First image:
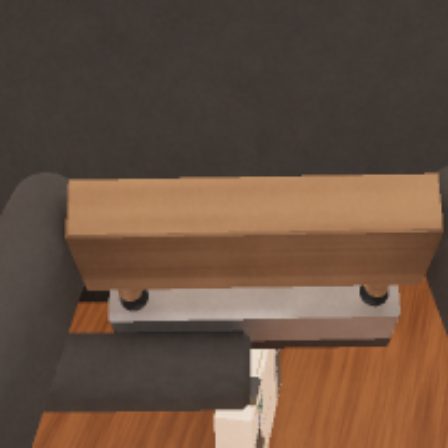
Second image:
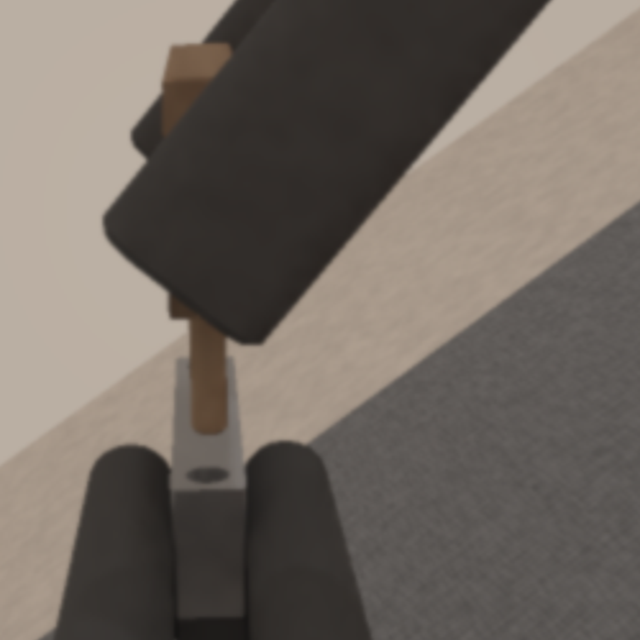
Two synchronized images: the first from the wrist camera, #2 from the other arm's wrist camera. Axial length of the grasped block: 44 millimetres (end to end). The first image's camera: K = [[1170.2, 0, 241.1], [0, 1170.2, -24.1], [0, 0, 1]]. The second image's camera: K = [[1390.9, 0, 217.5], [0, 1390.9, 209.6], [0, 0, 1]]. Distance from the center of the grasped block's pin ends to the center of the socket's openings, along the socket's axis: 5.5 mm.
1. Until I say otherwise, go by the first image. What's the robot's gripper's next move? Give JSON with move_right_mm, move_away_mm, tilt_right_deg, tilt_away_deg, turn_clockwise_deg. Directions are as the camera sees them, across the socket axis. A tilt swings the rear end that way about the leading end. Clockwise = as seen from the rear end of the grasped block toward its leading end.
{"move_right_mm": 0.0, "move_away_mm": 0.4, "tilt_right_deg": 0, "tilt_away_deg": 0, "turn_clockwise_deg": 0}
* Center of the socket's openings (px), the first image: [253, 294]
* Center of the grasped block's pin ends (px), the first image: [253, 287]
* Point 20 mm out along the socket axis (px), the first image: [253, 261]
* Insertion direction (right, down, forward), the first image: [0.02, 0.51, 0.86]
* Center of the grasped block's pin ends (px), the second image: [208, 376]
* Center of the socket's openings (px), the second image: [206, 414]
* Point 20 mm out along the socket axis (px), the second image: [203, 274]
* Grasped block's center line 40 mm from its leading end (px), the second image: [201, 87]
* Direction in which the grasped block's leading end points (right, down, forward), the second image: [0.02, 0.98, 0.19]
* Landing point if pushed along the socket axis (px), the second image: [209, 414]
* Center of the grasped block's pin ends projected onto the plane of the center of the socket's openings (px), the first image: [253, 296]
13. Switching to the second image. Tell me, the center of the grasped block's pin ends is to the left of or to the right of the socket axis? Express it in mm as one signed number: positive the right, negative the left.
0.4
